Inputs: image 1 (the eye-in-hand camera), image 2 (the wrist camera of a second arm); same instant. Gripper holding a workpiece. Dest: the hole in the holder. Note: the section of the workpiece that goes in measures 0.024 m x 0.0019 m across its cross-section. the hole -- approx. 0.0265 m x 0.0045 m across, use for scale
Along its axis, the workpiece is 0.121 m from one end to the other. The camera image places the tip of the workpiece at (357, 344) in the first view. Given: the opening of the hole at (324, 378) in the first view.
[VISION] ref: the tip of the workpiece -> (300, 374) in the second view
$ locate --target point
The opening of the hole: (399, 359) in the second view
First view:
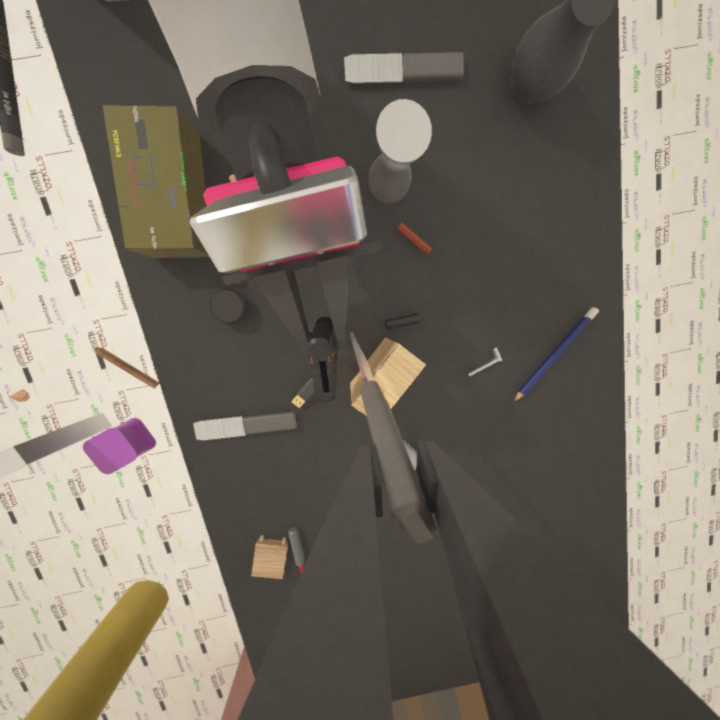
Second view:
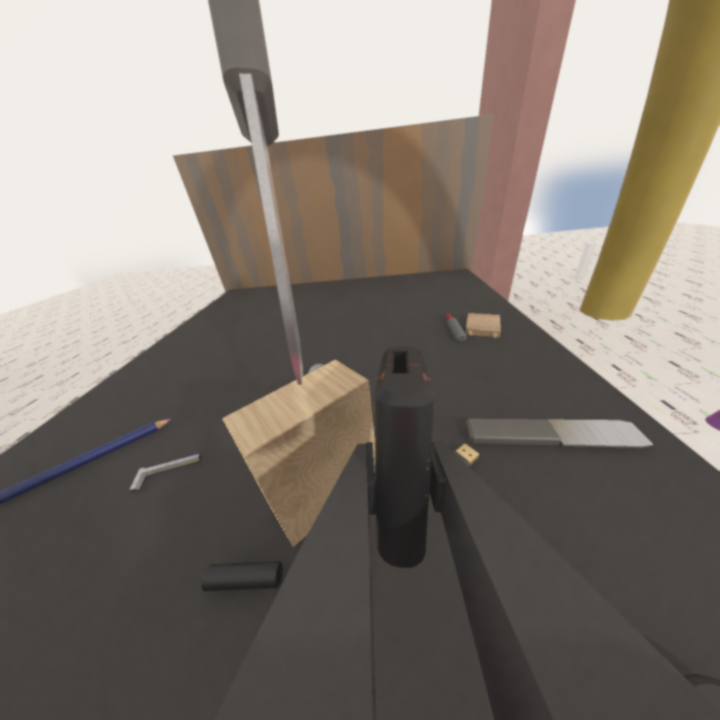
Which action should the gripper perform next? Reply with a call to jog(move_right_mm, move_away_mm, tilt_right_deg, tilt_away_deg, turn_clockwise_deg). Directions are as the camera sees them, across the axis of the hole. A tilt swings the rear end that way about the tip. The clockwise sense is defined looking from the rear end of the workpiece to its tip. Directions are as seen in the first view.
jog(-22.0, 29.3, -6, -4, 21)
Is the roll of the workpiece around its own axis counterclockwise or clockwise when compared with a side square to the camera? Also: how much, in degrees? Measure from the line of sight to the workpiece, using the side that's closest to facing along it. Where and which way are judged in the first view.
Counterclockwise, 9°
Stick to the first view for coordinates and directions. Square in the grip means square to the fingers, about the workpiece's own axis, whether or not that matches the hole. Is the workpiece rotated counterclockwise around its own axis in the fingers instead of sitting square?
Yes
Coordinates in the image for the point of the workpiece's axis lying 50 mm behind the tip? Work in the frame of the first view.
(371, 386)
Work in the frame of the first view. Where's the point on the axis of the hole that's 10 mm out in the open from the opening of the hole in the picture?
(323, 385)
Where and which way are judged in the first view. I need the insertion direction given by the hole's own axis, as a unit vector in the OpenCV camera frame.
[-0.05, -0.43, 0.90]
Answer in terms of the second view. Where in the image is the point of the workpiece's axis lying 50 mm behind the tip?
(263, 162)
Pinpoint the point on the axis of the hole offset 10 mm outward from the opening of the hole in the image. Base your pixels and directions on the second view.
(400, 331)
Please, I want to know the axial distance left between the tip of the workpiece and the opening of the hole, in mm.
3.4 mm
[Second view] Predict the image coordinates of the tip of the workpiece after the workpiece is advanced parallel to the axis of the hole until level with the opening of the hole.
(301, 386)
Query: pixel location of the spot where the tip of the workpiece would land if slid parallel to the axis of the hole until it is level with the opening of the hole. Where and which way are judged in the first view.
(357, 342)
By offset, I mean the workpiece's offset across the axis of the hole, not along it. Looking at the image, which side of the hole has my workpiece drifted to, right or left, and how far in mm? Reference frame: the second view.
Left, 30.1 mm
